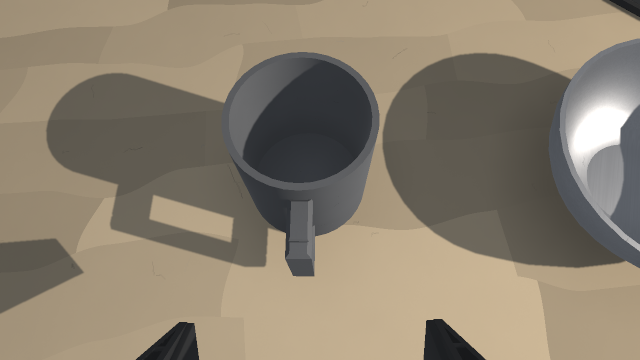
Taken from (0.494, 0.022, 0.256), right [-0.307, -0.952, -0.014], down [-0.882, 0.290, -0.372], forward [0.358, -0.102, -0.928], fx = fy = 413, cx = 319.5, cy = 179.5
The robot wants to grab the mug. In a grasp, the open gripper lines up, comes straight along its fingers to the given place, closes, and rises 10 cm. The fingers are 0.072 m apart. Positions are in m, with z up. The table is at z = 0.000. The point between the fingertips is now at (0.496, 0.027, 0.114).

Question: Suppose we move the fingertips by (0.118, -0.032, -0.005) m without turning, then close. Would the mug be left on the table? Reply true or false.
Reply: true
